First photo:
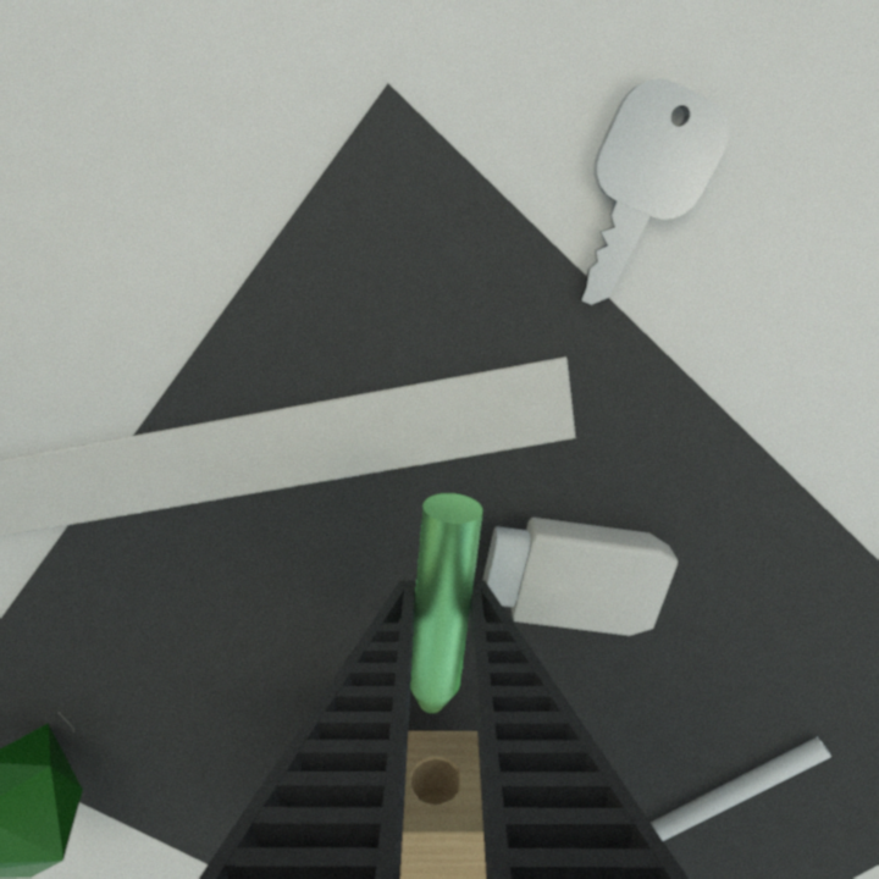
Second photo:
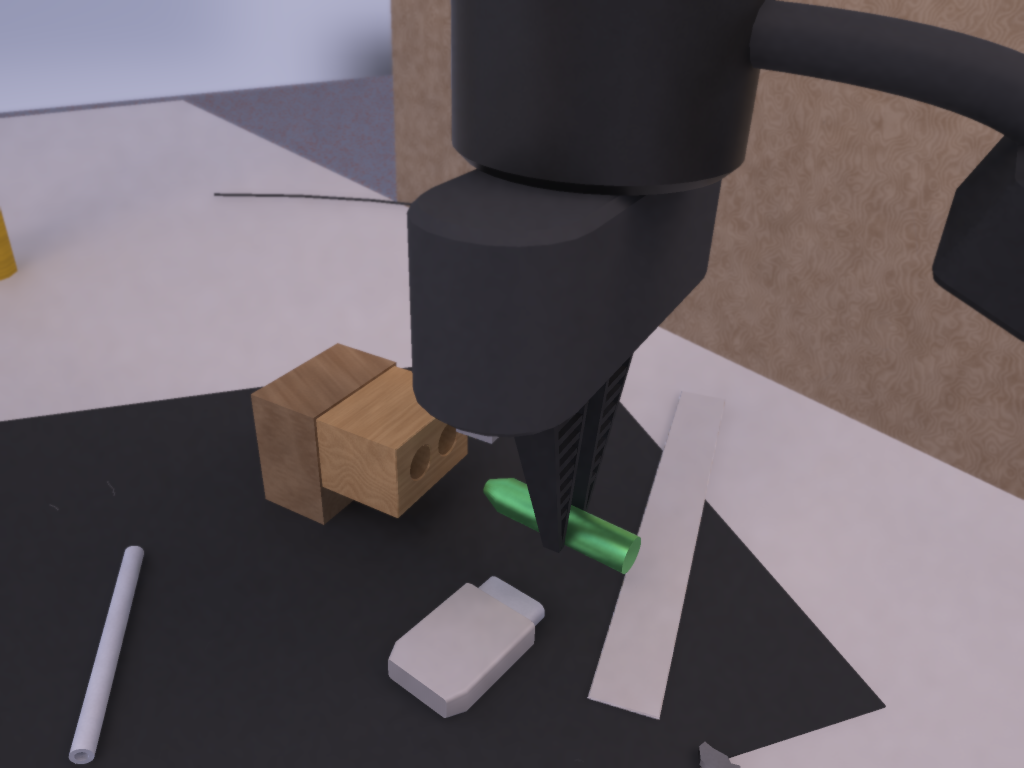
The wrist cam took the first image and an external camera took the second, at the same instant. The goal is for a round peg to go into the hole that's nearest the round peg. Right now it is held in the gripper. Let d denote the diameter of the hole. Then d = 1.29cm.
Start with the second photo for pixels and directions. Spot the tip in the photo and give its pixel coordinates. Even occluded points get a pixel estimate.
[488, 486]
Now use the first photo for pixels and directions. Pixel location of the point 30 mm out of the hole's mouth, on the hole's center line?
[434, 696]
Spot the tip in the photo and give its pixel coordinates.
[431, 703]
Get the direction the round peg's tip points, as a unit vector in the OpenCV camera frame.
[-0.09, 0.92, 0.39]
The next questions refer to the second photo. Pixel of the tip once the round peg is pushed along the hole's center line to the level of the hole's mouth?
[422, 461]
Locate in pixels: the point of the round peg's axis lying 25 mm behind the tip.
[549, 515]
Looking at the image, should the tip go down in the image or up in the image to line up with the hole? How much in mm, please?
0 mm
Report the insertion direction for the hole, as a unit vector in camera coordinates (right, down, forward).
[-0.87, -0.28, 0.40]
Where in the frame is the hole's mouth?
[421, 462]
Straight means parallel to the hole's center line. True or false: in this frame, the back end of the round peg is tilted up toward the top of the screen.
False
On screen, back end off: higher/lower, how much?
Lower, 4°
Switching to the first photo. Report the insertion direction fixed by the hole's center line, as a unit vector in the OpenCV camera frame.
[0.01, 0.91, 0.41]
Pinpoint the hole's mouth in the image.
[435, 779]
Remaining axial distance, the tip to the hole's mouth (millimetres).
27 mm
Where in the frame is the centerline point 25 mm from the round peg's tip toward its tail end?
[440, 623]
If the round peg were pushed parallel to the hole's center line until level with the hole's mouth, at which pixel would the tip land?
[432, 779]
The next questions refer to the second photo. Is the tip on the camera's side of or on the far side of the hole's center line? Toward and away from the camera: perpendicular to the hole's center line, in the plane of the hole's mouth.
Far side
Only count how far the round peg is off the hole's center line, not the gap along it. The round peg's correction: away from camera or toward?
Toward the camera.
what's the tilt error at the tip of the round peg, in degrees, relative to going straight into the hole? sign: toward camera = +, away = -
-3°
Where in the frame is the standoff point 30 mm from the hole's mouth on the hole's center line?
[493, 489]
